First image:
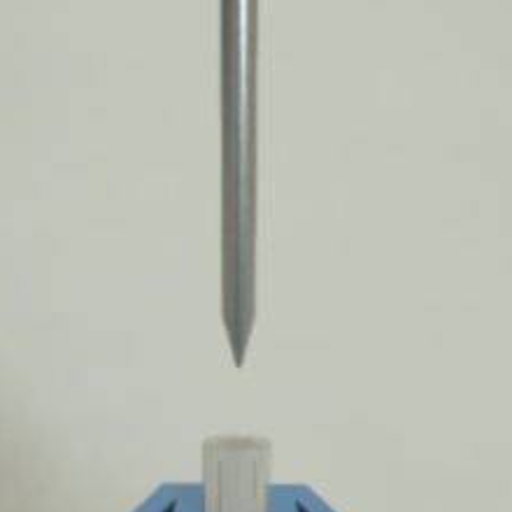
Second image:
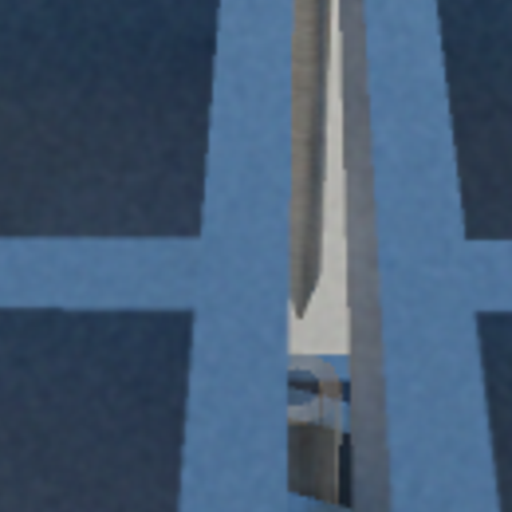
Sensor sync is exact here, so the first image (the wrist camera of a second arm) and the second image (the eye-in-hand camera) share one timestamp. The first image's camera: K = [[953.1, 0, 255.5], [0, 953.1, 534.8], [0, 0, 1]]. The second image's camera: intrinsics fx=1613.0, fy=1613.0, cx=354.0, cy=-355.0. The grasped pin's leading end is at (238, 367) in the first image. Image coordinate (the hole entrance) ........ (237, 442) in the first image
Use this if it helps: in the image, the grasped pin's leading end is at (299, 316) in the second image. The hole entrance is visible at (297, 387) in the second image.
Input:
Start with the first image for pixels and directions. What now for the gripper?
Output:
It's lined up and straight, so slide it straight in.
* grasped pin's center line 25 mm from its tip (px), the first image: (238, 70)
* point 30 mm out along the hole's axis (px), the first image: (243, 98)
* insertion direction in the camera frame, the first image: [-0.02, 0.95, 0.32]
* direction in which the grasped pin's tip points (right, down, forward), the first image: [-0.01, 0.94, 0.34]
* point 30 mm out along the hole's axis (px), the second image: (298, 66)
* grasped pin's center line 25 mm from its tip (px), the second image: (307, 46)
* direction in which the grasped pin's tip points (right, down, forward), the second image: [-0.04, 0.91, 0.41]
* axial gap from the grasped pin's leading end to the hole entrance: 7 mm
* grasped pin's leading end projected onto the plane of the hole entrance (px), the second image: (299, 387)
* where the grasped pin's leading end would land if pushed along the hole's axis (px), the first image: (237, 442)
